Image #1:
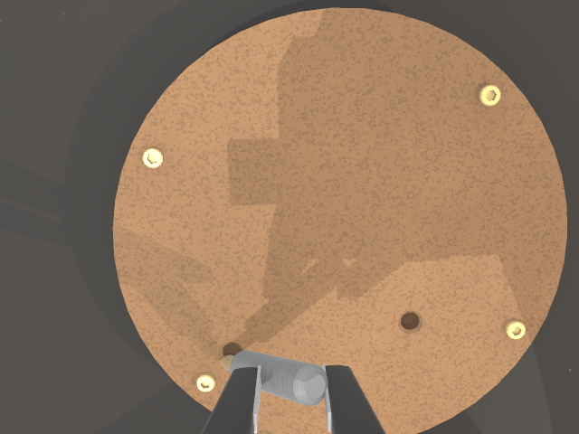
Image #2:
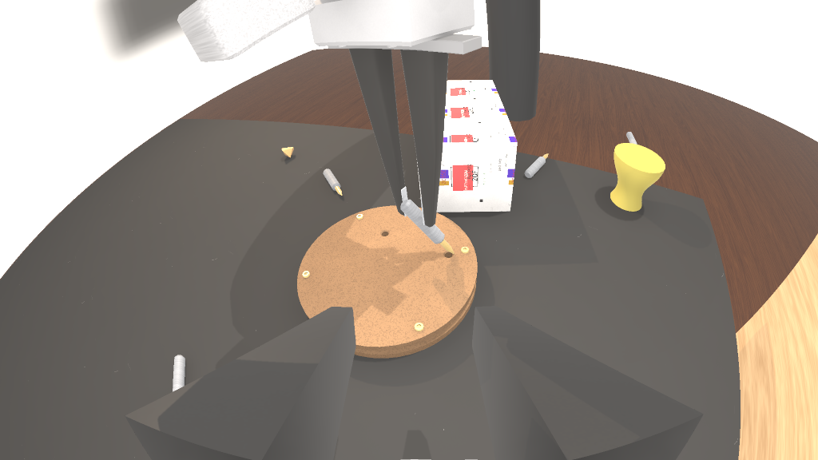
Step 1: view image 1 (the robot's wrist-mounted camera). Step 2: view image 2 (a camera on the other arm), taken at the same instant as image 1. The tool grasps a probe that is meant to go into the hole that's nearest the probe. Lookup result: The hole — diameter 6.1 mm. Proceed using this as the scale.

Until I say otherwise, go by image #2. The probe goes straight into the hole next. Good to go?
No. Tilt the probe's rear end 33.9° to the right and 2.6° toward the viewer, pivoting on its tip. Move the probe 0.004 m to the left. Then push it straight in.
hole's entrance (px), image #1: (231, 353)
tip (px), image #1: (220, 360)
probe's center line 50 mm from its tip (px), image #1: (294, 380)
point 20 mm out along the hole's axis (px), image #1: (224, 383)
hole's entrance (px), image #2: (448, 254)
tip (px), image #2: (454, 253)
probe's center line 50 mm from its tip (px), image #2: (413, 212)
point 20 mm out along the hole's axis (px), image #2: (448, 235)
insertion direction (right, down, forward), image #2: [0.10, 0.74, 0.67]
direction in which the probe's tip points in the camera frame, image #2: [0.63, 0.62, 0.46]
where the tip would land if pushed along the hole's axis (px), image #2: (454, 254)
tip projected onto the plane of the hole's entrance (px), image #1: (220, 359)
